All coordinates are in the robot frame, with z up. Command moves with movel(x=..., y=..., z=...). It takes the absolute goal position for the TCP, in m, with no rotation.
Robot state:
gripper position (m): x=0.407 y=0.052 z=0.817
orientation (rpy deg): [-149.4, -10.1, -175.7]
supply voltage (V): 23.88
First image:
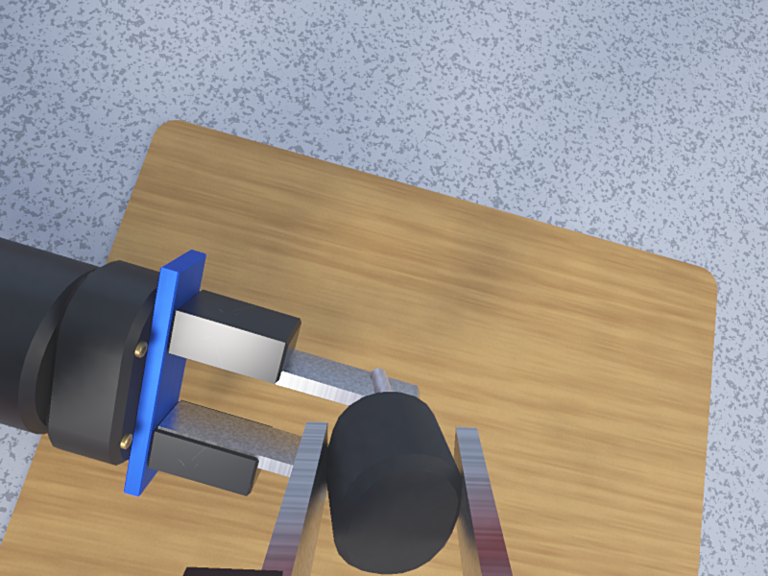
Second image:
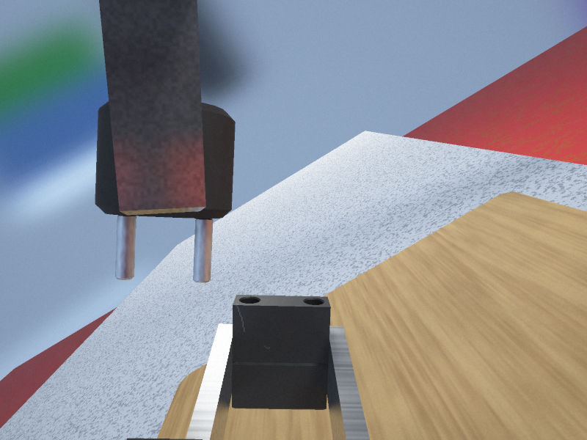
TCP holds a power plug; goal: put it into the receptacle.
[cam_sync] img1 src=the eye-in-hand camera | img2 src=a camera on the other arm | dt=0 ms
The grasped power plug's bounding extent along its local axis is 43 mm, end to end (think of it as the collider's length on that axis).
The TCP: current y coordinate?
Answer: 0.052 m
